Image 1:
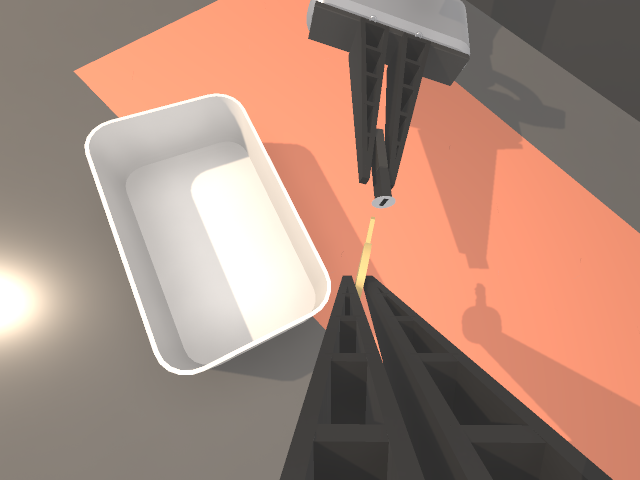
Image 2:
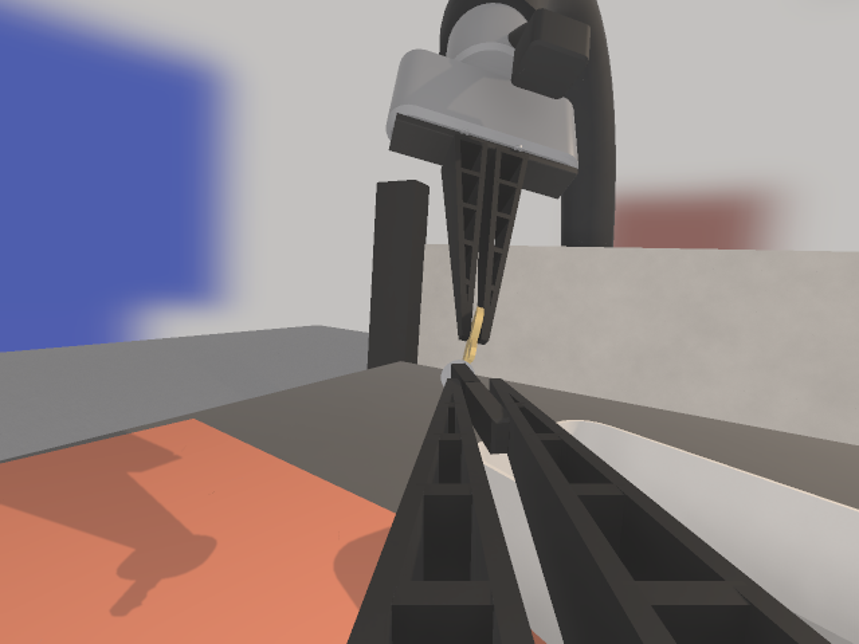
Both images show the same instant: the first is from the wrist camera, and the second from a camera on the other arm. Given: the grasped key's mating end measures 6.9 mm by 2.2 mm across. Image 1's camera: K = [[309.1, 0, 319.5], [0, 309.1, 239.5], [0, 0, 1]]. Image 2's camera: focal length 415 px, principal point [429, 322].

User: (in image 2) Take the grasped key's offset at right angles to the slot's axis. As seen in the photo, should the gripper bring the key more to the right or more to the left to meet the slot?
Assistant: It should bring it more to the left.
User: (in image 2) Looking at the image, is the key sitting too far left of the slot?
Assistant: No
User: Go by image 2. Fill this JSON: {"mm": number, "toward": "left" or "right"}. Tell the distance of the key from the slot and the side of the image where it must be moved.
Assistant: {"mm": 8.6, "toward": "left"}
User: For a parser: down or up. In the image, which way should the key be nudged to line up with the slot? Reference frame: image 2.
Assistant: down
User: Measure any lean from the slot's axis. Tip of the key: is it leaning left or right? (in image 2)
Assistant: Left.
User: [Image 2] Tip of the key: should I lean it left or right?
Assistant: Right.
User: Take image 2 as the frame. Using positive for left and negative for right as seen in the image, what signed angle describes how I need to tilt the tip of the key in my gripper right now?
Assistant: -16.3°
